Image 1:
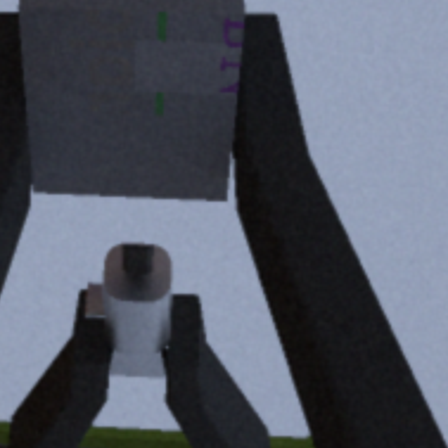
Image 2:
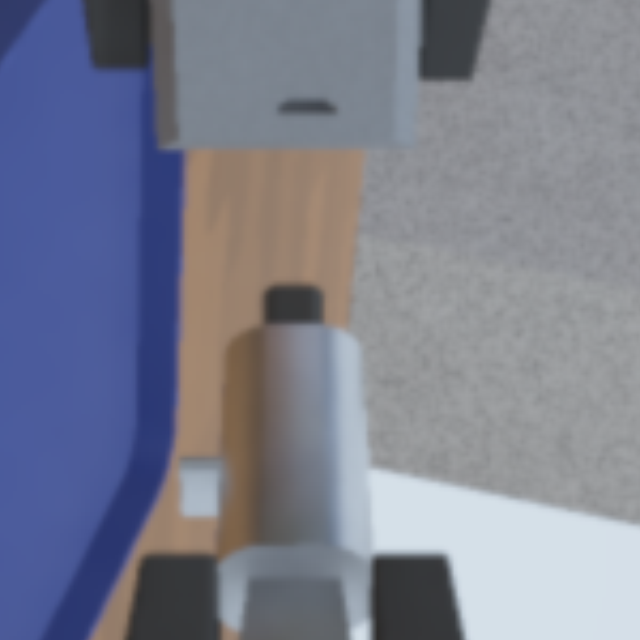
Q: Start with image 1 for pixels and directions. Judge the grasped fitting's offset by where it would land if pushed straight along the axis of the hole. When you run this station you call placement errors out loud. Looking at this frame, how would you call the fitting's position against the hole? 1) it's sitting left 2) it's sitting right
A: 1
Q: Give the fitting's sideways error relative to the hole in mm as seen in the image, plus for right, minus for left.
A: -1.1 mm
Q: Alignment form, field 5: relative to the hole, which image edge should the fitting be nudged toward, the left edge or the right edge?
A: Right edge
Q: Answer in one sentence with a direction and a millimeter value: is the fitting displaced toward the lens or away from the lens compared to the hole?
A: It is displaced 0.8 mm toward the lens.
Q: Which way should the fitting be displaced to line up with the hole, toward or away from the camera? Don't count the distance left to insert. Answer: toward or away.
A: away
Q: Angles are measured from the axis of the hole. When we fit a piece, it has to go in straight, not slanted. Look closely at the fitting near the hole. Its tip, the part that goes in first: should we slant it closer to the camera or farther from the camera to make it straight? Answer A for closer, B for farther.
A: B
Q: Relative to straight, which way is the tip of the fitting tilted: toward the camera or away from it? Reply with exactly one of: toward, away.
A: toward
